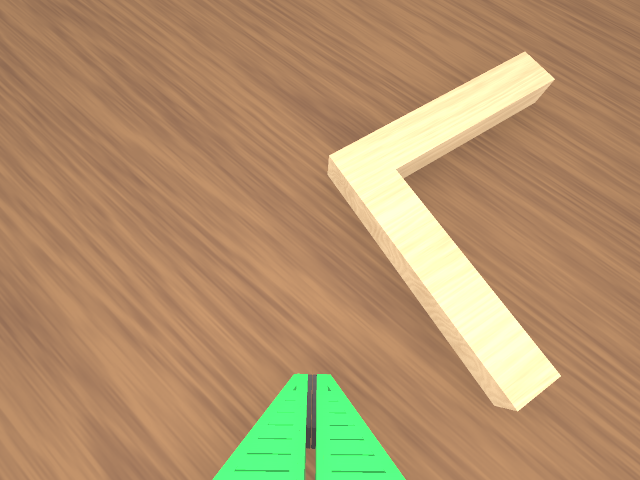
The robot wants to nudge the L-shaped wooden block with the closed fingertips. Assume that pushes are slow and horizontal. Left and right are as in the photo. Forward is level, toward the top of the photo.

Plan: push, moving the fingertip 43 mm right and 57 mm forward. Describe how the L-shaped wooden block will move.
It slides along with almost no turn.

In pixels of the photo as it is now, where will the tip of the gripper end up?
[419, 231]

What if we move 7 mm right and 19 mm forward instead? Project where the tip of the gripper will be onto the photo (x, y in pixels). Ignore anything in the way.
[331, 328]
